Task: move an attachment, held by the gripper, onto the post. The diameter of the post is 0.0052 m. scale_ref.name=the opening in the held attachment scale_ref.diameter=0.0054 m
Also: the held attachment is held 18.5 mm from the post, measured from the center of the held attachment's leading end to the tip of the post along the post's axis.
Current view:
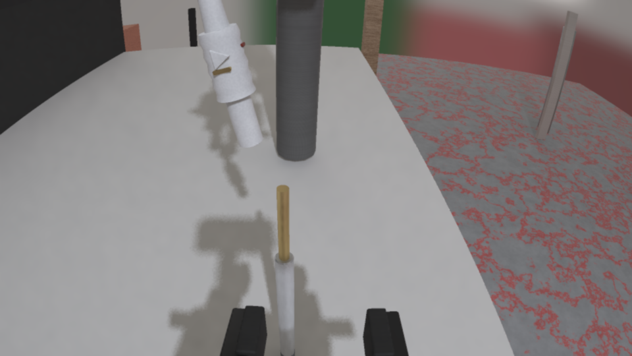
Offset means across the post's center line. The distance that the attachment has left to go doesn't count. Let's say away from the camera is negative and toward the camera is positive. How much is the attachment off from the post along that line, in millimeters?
-5 mm

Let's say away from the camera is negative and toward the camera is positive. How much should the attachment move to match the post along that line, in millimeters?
+5 mm

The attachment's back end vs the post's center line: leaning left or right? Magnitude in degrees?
left, 13°
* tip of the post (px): x=282, y=188
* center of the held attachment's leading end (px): x=251, y=142
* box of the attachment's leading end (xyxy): [239, 136, 263, 148]
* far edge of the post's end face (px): x=282, y=184
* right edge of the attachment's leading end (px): x=263, y=139
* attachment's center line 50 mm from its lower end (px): x=213, y=14
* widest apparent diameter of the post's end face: 13 px
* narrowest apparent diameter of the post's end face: 7 px
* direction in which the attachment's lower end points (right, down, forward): [0.19, 0.81, 0.55]
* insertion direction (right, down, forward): [-0.04, 0.83, 0.55]
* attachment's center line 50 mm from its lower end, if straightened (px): x=247, y=8
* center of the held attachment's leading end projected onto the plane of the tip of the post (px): x=253, y=182
